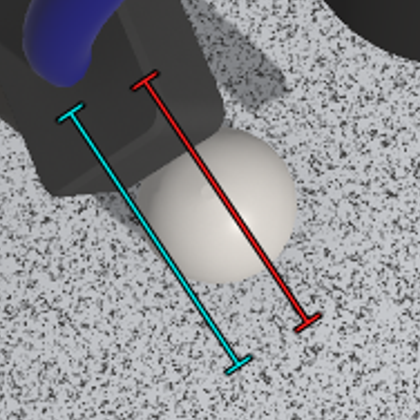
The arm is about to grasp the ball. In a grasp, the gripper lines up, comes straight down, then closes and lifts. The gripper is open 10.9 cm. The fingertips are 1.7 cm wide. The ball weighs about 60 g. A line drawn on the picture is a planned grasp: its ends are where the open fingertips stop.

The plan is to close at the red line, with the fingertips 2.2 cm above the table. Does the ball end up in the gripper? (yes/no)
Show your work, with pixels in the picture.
Open fingertips: [144, 80] and [307, 322]
Way in: clear.
The fingers overlap it by 3.5 cm from their tips.
Width at the pads: 5.7 cm
Once gripped, the pads press on it head-on.
Weight: about 60 g
Center of mass: [217, 205], 0.3 cm horizontally from the middle of where it's gripped
The pads can hold that.
Answer: yes
